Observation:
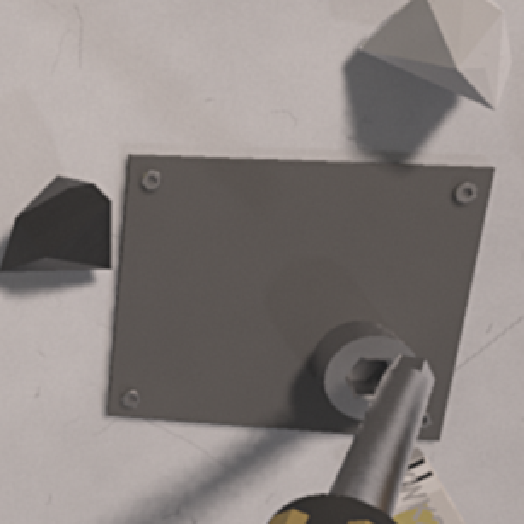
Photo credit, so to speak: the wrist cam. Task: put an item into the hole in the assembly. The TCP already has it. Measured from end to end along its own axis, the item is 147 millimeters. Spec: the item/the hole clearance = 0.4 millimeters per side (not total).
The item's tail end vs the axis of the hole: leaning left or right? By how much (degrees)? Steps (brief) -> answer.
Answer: Tip at [410, 374]
50 mm back along its center line: [376, 461]
If it were straight, that would be at [519, 484]
The difference has a component of 134.2 px left
At about 6.79 px/mm, that's 134.2 / 6.79 = 19.8 mm
Its tail end leans asin(19.8 / 50) = 23° that way, so its tip points right
=> 23° left
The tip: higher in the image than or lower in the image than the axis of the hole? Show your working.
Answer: Tip at [410, 374], hole at [372, 378]
Gap along the axis ≈ 13.5 mm
Pushed straight in, it lands at [389, 353]
Its miss has a component of 26.6 px up in the image
Scale that way ≈ 4.33 px/mm
Offset = 26.6 / 4.33 = 6.1 mm
=> higher
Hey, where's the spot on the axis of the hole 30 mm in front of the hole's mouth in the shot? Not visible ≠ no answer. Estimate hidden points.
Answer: [419, 433]
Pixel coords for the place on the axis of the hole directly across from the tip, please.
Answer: [391, 401]
